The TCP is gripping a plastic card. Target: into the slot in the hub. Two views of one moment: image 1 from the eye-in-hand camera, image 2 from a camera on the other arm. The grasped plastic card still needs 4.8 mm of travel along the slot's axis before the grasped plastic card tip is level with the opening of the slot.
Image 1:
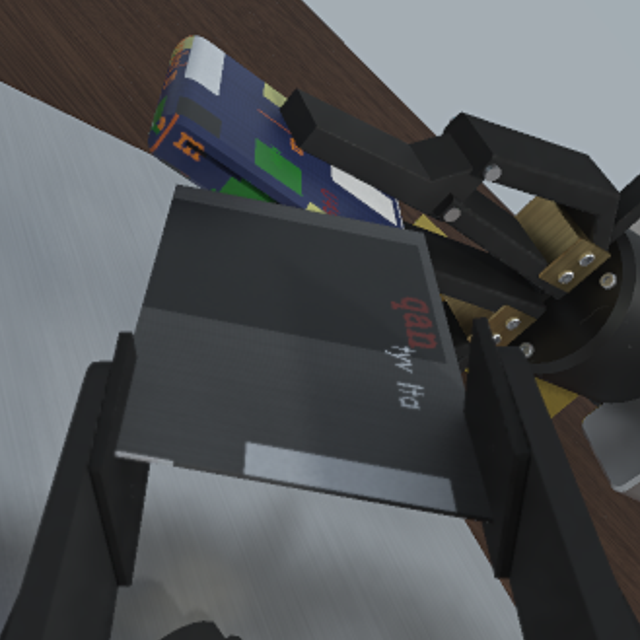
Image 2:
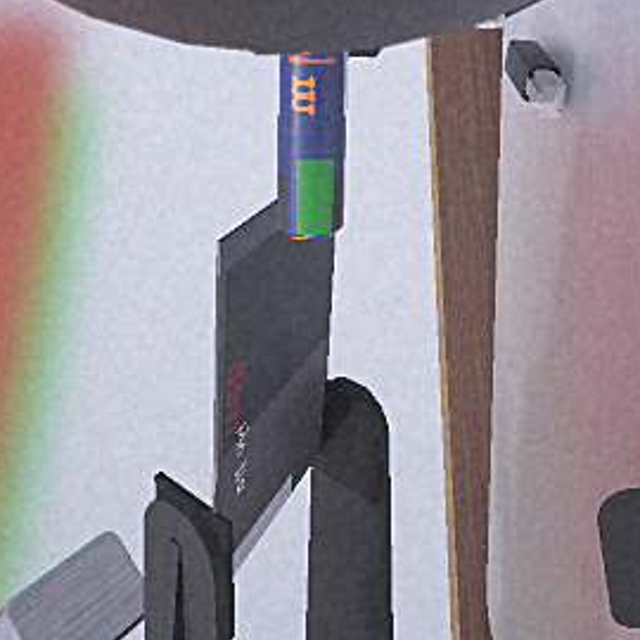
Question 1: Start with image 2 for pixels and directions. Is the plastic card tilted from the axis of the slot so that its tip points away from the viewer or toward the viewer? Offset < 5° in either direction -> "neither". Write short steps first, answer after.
Tip at (287, 192)
50 mm back along its center line: (279, 389)
If it were straight, that would be at (285, 396)
The difference has a component of 6.0 px away from the viewer
At about 2.62 px/mm, that's 6.0 / 2.62 = 2.3 mm
Its tail end leans asin(2.3 / 50) = 3° that way, so its tip points toward the viewer
Answer: neither
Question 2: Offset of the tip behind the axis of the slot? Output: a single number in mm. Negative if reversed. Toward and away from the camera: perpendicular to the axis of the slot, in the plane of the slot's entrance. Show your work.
Image 2: tip at (287, 192), slot at (305, 171)
Image 1: tip at (300, 210), slot at (288, 211)
Let g be the gap along the axis, d the offset away from image 2's camera, and s the offset to the right in image 2
s ≈ -4.0 mm
In image 2 it looks 4.6 mm out along the axis: 0.94 g - 0.33 d = 4.6
In image 1 it looks 2.7 mm across the axis (right is positive): -0.76 d - 0.65 s = 2.7
Solving: g = 4.8 mm, d = -0.1 mm
Answer: -0.1
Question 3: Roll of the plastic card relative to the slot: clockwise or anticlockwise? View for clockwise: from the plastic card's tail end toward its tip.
Anticlockwise
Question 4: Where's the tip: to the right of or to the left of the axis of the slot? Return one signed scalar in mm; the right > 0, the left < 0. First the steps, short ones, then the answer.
Tip at (287, 192), slot at (305, 171)
Gap along the axis ≈ 4.8 mm
Pushed straight in, it lands at (287, 171)
Its miss has a component of 18.3 px to the left
Scale that way ≈ 4.59 px/mm
Offset = 18.3 / 4.59 = 4.0 mm
Answer: -4.0
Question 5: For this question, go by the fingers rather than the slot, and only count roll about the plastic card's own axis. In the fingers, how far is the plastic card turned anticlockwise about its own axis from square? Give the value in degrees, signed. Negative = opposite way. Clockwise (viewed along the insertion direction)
-15
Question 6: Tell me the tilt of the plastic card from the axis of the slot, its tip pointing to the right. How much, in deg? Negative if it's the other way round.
+2
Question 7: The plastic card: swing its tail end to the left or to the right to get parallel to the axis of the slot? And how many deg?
2° right
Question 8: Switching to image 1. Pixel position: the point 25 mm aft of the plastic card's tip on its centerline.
(300, 266)
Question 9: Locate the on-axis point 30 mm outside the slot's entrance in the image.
(289, 286)
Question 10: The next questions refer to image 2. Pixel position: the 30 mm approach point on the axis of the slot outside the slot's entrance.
(303, 297)
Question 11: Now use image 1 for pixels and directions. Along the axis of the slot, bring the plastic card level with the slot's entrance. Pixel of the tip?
(300, 199)
